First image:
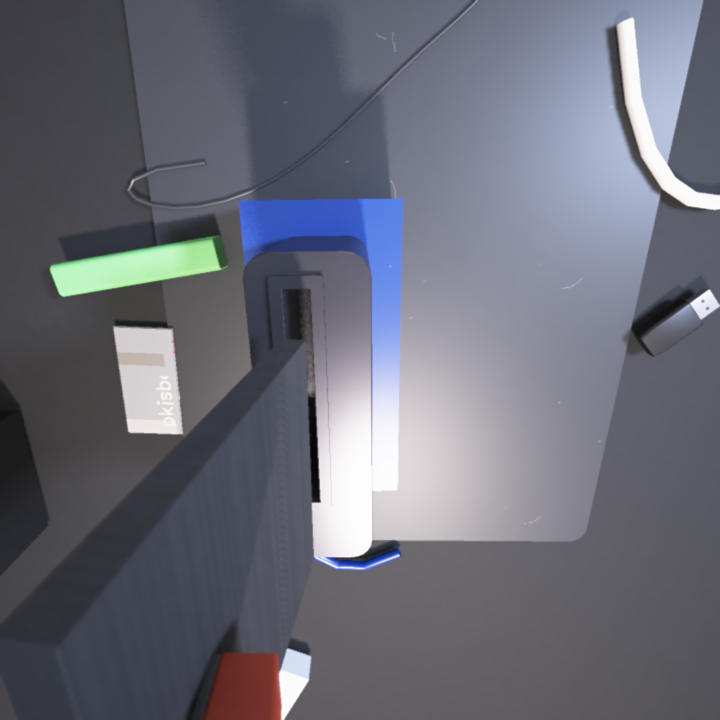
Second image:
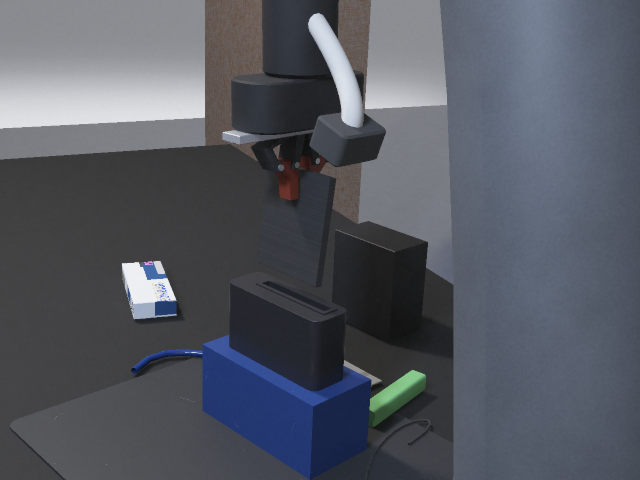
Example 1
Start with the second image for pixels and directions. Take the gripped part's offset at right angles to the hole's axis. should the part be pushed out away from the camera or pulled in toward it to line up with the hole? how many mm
pulled in toward the camera, 6.3 mm

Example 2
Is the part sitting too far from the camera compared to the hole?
Yes

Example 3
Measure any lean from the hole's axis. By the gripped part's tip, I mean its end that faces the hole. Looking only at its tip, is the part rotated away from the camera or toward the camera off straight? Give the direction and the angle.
Toward the camera, 5°

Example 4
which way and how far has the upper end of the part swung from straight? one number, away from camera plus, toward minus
+5°

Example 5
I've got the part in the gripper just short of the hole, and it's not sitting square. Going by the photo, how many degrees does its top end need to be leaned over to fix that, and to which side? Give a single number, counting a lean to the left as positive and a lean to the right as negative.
5°

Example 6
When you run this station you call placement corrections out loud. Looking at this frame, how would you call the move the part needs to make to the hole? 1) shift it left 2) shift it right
2
